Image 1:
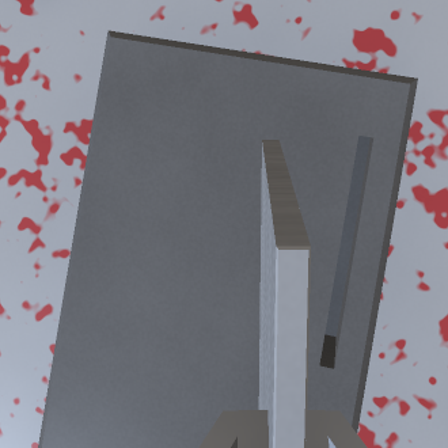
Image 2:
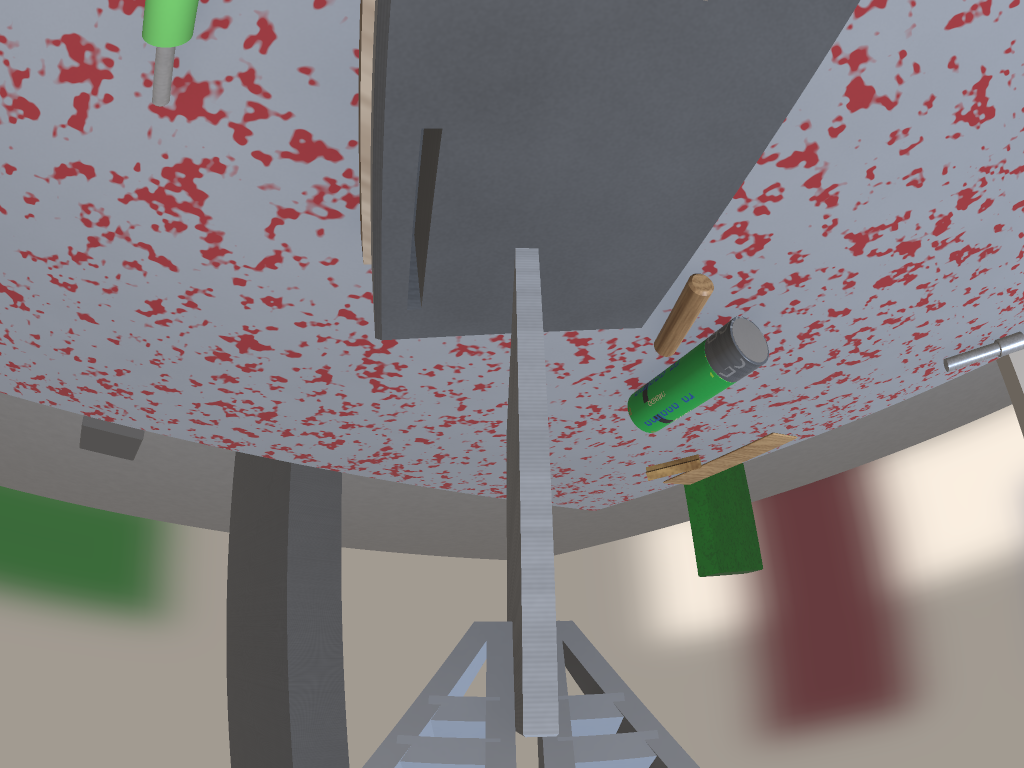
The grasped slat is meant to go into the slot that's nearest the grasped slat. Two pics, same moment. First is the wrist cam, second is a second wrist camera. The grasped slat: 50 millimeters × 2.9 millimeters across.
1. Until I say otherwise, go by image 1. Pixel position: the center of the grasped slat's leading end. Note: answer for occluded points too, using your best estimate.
(268,283)
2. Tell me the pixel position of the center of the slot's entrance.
(346,252)
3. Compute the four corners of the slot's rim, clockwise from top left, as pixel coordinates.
(358,135), (373,137), (334,369), (319,365)
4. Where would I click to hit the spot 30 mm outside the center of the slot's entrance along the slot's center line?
(345,285)
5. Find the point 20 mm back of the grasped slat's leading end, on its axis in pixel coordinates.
(273,338)
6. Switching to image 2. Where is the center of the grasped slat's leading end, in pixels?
(518,363)
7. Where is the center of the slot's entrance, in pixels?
(420,235)
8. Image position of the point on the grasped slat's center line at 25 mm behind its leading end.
(521,513)
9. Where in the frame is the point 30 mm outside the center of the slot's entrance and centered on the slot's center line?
(437,381)
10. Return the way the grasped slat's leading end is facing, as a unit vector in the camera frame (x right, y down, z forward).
[0.00, -0.83, 0.56]
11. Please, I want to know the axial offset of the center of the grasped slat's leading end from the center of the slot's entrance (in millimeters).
29.0
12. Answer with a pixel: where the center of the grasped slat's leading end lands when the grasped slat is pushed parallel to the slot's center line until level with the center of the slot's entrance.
(491,225)
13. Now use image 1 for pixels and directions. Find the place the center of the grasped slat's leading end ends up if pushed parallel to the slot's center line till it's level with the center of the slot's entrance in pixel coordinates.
(285,251)
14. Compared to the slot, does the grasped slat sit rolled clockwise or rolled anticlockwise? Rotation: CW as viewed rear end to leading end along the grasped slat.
anticlockwise
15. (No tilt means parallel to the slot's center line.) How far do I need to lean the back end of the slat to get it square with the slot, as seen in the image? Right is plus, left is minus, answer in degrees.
-9°
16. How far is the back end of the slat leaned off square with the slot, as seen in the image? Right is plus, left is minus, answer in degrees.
9°
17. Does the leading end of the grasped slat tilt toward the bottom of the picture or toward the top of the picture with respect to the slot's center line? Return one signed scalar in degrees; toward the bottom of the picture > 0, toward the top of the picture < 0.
-9
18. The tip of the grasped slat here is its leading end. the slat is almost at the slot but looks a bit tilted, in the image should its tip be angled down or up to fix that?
its tip should be angled down.
